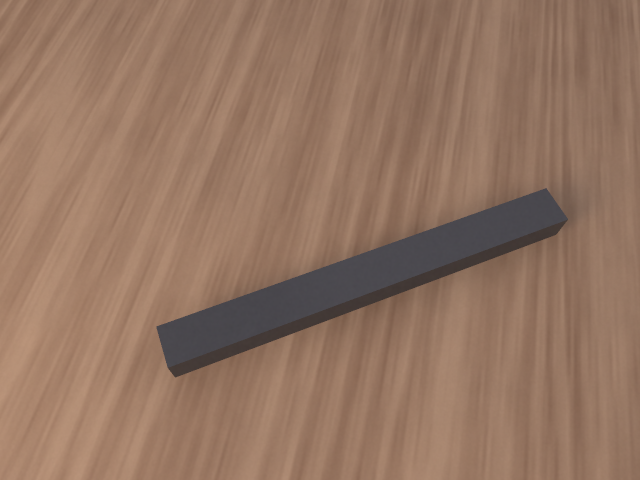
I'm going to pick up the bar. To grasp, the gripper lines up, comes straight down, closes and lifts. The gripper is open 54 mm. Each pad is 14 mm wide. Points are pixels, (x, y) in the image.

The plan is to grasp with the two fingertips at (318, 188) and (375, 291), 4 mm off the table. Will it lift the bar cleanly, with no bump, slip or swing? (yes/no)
no
